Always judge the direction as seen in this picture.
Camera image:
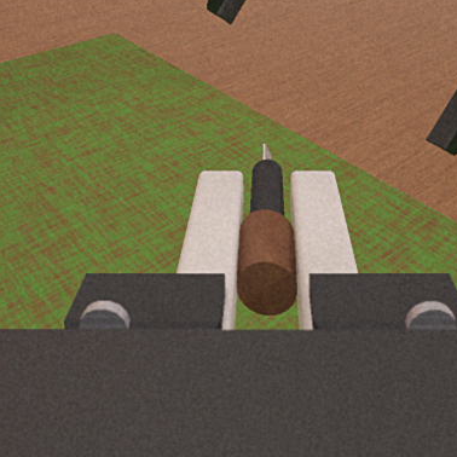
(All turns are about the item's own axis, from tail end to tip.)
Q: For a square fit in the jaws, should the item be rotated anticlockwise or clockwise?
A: clockwise
